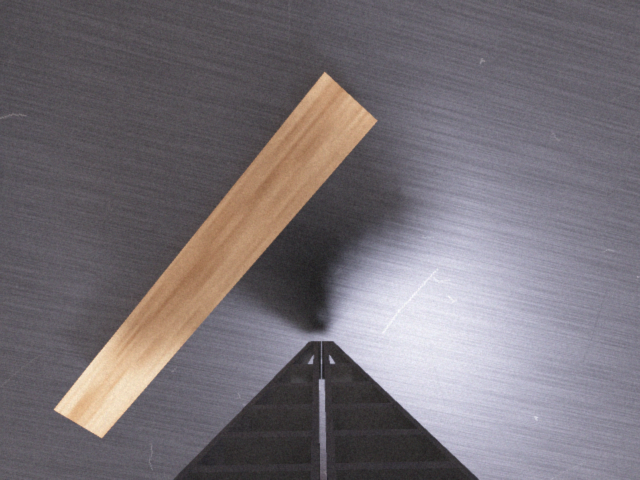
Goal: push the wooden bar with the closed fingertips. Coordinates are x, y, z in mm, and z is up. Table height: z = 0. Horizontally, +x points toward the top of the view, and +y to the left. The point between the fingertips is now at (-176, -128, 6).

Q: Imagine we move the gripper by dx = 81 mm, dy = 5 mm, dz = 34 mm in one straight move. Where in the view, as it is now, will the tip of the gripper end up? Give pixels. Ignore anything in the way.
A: (297, 108)

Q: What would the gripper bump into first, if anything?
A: Nothing
